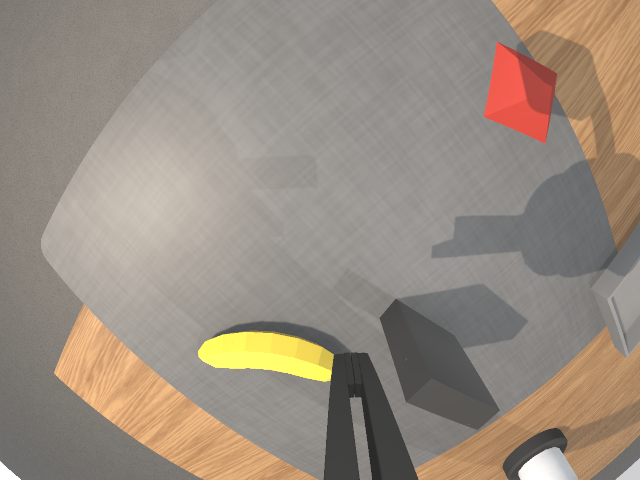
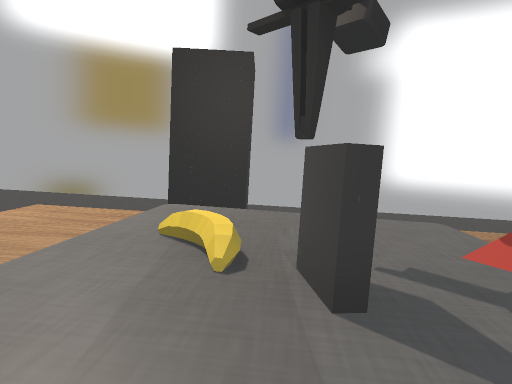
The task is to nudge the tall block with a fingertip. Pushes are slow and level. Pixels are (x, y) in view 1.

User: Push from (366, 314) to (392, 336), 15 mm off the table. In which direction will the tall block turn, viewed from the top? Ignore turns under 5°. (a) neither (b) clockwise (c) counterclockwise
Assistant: c
